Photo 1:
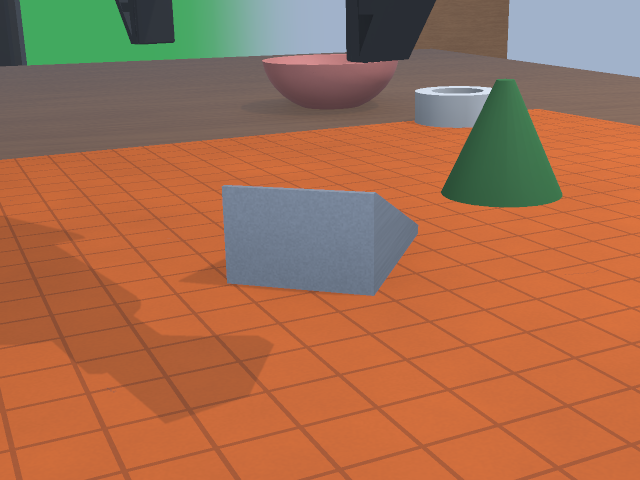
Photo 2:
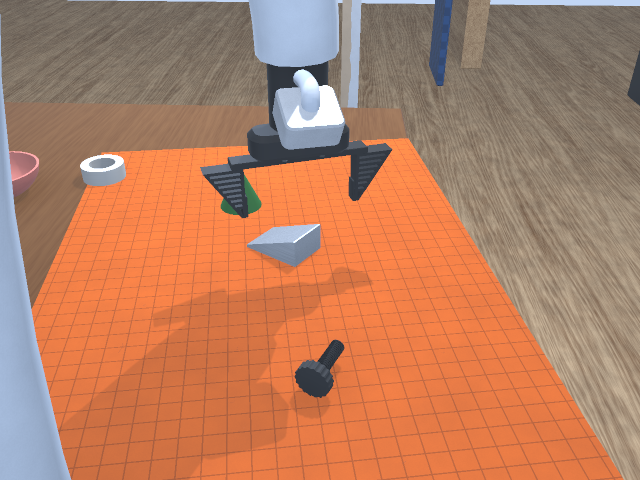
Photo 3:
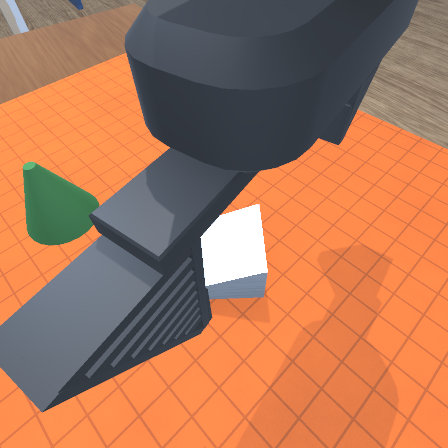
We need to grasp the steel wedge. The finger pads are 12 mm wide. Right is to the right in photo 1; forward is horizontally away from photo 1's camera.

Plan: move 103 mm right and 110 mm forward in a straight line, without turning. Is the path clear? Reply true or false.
true
